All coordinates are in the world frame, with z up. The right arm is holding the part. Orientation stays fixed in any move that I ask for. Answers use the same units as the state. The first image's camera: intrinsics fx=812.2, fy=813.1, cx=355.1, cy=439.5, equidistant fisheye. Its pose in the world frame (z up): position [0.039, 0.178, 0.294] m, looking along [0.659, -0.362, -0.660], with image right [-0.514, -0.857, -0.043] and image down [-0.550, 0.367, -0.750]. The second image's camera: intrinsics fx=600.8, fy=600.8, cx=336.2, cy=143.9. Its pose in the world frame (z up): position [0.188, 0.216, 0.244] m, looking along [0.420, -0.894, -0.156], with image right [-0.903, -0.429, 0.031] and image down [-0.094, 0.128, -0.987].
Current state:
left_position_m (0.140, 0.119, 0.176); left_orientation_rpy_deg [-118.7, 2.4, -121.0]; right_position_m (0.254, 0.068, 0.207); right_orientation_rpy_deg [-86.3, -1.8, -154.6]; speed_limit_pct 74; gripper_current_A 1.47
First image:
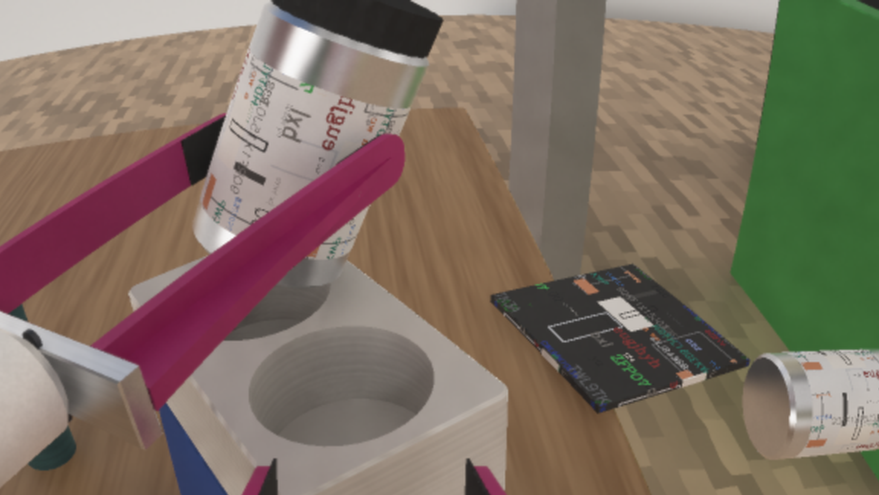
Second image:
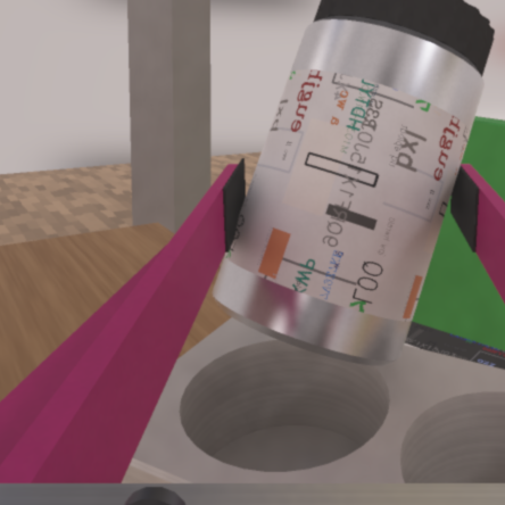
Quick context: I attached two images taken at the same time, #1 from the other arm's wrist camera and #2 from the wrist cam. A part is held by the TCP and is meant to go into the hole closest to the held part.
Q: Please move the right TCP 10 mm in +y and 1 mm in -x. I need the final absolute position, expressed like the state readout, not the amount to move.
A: (0.253, 0.078, 0.207)

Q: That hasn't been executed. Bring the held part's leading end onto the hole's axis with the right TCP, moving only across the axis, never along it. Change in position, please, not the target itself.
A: (0.001, 0.007, -0.001)
